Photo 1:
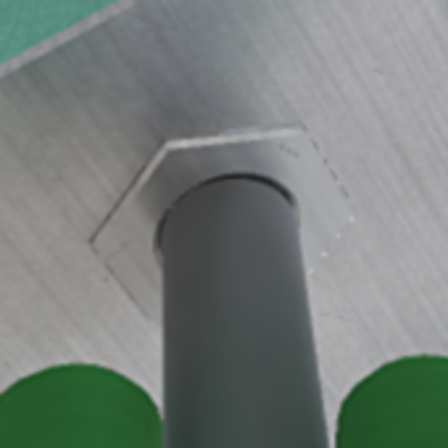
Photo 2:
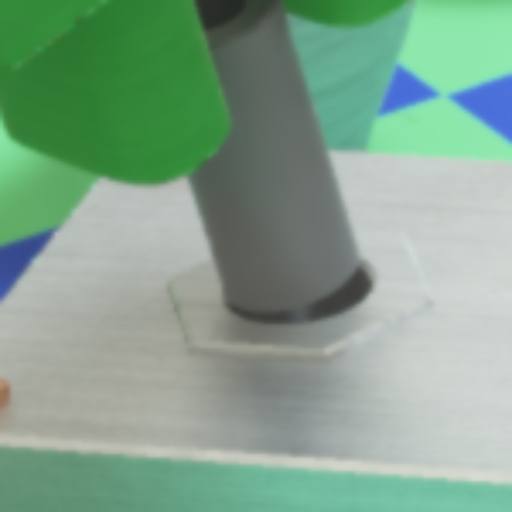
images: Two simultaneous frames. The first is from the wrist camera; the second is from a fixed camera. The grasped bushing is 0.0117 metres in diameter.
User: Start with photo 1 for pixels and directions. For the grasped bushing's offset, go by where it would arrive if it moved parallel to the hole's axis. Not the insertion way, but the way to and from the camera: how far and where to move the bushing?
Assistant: 0.7 mm farther from the camera

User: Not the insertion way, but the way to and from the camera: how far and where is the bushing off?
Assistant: 0.7 mm too close to the camera

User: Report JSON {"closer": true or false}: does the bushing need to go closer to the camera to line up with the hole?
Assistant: {"closer": false}

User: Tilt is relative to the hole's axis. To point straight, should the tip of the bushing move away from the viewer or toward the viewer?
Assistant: toward

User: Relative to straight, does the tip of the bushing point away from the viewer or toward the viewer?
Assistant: away

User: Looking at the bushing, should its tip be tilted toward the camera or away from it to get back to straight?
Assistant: toward

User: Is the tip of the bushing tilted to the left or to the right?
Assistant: The tip is tilted to the right.

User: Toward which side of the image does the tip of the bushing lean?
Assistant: Right
